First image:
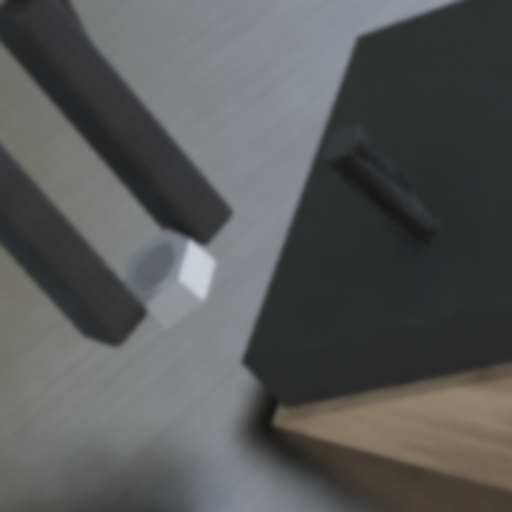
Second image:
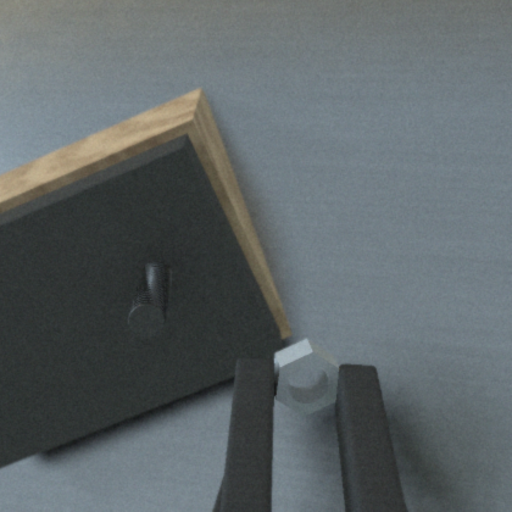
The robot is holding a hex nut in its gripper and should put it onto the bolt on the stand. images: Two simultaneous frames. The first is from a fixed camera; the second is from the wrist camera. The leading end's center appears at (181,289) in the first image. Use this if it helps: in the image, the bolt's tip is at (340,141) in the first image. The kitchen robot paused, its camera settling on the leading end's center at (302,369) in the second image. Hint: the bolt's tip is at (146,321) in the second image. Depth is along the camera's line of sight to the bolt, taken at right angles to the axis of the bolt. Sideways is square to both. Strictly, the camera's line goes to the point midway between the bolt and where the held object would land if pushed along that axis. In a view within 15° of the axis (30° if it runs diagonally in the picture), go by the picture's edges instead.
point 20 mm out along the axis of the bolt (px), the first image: (242,30)
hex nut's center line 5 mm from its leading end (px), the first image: (154,267)
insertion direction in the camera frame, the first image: [0.60, 0.71, 0.38]
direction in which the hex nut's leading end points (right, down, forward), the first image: [0.61, 0.63, 0.47]
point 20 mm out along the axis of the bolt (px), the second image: (128,392)
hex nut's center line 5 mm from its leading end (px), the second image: (308,384)
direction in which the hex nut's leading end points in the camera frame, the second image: [-0.14, -0.25, 0.96]
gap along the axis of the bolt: 1 mm
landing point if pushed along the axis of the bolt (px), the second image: (301,366)
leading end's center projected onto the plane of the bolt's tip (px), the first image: (185,293)

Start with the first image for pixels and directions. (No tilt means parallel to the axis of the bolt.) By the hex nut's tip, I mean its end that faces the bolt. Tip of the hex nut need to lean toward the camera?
Yes

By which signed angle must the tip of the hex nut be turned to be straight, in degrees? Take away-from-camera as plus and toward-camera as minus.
-5°

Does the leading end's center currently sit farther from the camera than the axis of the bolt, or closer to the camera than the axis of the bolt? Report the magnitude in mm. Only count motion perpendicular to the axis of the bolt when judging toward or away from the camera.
closer, 1 mm

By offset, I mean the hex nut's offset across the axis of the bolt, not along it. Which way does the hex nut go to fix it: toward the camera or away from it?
Away from the camera, 1 mm.

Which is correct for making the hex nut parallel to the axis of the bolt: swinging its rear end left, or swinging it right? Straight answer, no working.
right

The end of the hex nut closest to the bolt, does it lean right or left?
It leans right.

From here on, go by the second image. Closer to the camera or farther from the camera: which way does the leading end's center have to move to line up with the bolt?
closer

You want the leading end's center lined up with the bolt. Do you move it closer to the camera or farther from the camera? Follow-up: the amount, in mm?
closer, 8 mm
